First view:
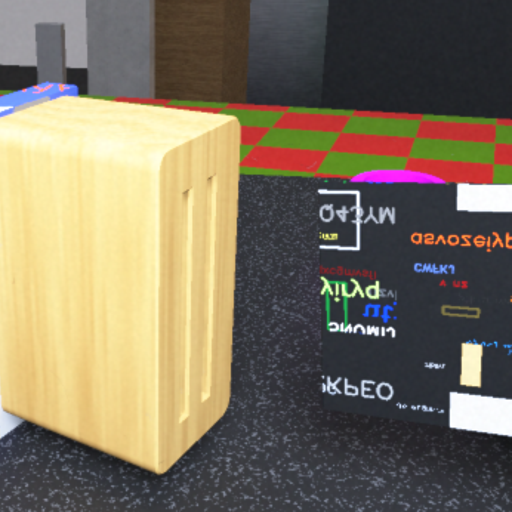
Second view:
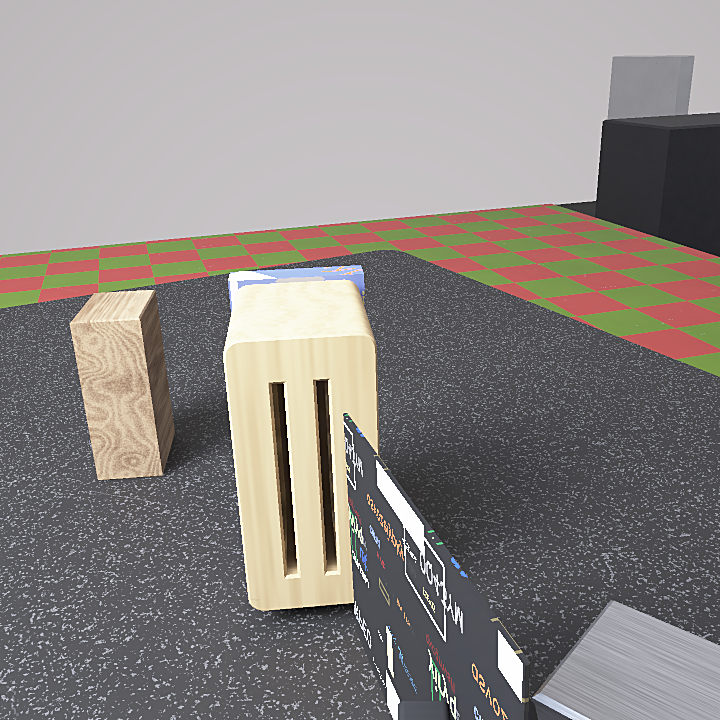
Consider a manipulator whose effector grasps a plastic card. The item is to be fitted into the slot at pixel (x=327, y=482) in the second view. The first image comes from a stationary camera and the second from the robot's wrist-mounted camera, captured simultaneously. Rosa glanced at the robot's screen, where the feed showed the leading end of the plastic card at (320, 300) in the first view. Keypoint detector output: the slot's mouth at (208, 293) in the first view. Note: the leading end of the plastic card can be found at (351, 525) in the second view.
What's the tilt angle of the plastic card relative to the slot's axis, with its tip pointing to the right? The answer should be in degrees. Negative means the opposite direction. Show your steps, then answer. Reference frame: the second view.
Tip at (351, 525)
50 mm back along its center line: (425, 665)
If it were straight, that would be at (375, 696)
The difference has a component of 52.8 px to the right
At about 6.06 px/mm, that's 52.8 / 6.06 = 8.7 mm
Its tail end leans asin(8.7 / 50) = 10° that way, so its tip points to the left
So: -10

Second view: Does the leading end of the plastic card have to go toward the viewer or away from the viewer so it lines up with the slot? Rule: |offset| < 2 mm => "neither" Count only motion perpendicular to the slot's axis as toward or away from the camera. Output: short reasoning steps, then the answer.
The second view: tip at (351, 525), slot at (327, 482)
The first view: tip at (320, 300), slot at (208, 293)
Let g be the gap along the axis, d the offset away from the second view's camera, and s the offset to the right in the second view
s ≈ 4.4 mm
In the second view it looks 10.1 mm out along the axis: 0.51 g + 0.86 d - 0.02 s = 10.1
In the first view it looks 23.5 mm out along the axis: 0.91 g + 0.22 d + 0.35 s = 23.5
Solving: g = 24.8 mm, d = -2.9 mm
So: away

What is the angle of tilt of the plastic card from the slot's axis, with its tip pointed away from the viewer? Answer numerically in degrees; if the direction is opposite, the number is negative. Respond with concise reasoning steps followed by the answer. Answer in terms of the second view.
Tip at (351, 525)
50 mm back along its center line: (425, 665)
If it were straight, that would be at (375, 696)
The difference has a component of 19.4 px toward the viewer
At about 4.68 px/mm, that's 19.4 / 4.68 = 4.1 mm
Its tail end leans asin(4.1 / 50) = 5° that way, so its tip points away from the viewer
So: 5
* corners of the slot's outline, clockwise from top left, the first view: (209, 180), (215, 177), (208, 394), (203, 399)
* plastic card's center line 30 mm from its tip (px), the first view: (473, 312)
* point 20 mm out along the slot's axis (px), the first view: (290, 314)
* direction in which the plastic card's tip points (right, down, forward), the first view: [-0.87, -0.06, 0.49]
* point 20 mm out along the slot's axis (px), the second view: (332, 526)
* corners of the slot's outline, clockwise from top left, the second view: (316, 382), (328, 381), (337, 572), (327, 573)
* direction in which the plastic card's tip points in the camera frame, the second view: [-0.26, -0.26, 0.93]
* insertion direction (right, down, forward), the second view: [-0.10, -0.37, 0.93]
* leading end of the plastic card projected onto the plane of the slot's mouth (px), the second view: (343, 470)
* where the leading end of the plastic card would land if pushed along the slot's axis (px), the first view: (217, 275)
